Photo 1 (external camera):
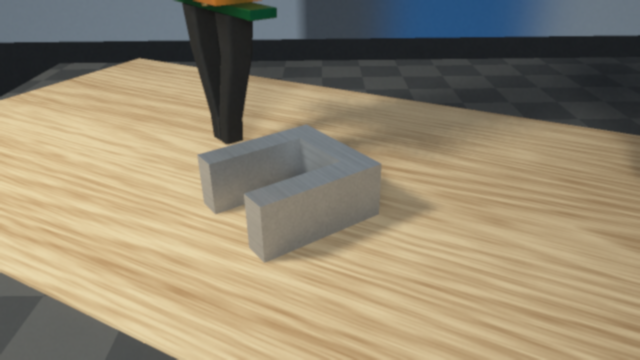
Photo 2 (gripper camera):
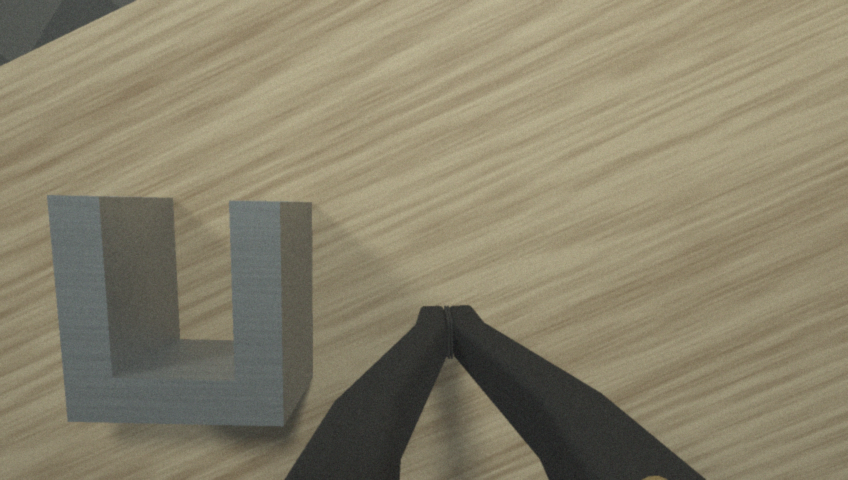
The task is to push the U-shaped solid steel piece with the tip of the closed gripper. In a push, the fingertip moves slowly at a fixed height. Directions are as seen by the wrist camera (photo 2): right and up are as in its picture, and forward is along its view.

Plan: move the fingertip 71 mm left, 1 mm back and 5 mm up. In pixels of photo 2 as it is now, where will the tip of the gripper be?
[271, 312]

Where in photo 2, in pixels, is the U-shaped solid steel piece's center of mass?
[202, 317]

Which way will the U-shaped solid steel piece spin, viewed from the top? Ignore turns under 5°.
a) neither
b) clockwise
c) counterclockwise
a

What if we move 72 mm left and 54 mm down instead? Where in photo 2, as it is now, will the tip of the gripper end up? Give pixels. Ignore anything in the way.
[270, 453]

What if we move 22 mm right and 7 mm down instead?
[500, 338]
